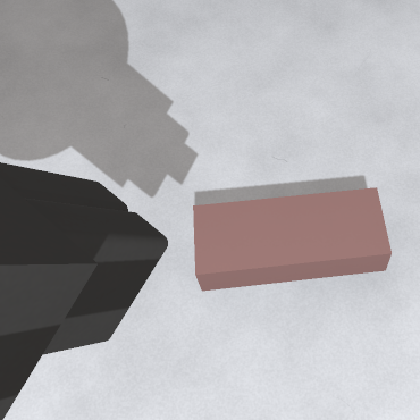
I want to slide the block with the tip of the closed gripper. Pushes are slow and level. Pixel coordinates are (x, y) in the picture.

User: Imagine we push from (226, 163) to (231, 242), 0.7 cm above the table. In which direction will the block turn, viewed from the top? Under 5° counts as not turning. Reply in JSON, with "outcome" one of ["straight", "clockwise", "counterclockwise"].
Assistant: {"outcome": "counterclockwise"}
